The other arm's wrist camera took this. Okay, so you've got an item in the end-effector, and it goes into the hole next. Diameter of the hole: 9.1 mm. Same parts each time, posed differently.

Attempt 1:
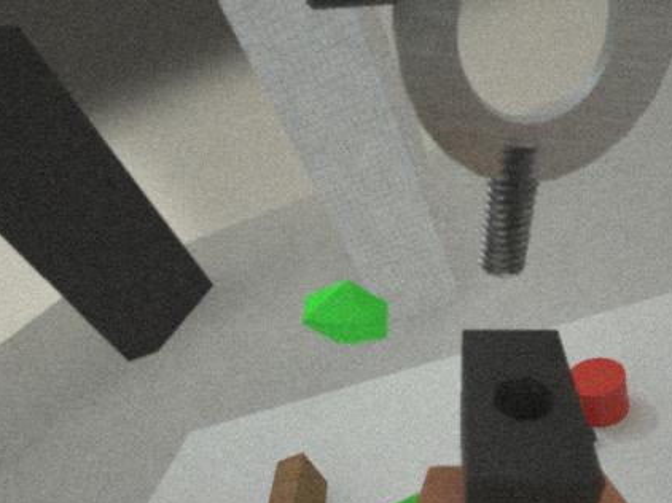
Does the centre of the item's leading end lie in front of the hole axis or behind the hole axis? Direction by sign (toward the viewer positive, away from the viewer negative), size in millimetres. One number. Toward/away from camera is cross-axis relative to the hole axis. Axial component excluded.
-22.4
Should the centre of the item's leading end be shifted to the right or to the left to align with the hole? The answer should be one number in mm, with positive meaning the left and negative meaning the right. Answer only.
-5.6
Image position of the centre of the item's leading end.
(501, 268)
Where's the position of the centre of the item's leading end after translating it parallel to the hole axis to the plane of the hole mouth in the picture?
(497, 311)
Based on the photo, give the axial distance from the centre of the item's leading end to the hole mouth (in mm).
8.6 mm

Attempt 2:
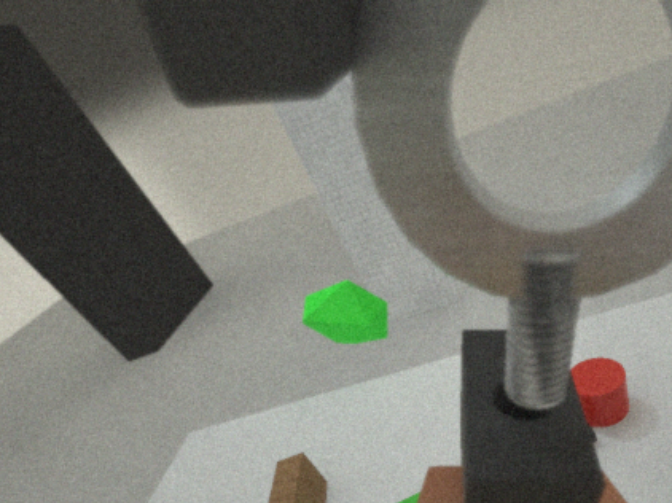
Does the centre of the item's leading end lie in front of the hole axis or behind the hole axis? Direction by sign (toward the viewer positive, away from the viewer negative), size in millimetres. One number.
3.4
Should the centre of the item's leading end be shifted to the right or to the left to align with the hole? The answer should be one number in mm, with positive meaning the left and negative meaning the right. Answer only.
1.4
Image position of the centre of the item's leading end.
(535, 389)
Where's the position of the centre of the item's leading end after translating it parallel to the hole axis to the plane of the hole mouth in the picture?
(531, 416)
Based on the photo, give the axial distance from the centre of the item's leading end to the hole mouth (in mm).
5.0 mm

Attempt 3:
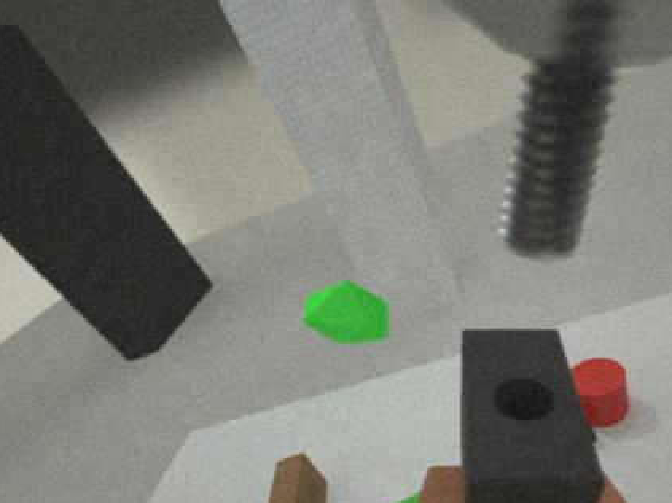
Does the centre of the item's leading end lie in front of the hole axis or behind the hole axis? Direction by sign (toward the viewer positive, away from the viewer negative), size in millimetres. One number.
5.0
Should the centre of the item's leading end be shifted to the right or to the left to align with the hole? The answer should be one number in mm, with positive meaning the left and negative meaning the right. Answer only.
-0.9
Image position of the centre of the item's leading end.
(536, 245)
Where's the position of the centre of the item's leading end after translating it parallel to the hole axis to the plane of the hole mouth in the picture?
(513, 422)
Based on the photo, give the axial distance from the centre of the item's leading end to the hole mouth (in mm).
25.1 mm

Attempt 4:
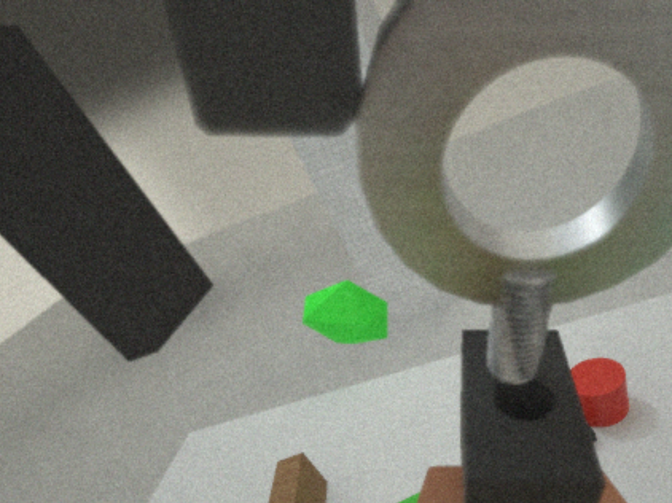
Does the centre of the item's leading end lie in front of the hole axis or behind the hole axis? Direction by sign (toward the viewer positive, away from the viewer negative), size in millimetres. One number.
-6.2
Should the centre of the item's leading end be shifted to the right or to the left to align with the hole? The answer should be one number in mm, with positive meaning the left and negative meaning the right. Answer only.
-2.3
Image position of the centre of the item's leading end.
(512, 364)
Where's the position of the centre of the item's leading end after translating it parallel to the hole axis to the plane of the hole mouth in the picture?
(511, 369)
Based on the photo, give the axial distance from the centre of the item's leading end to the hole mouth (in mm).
1.0 mm
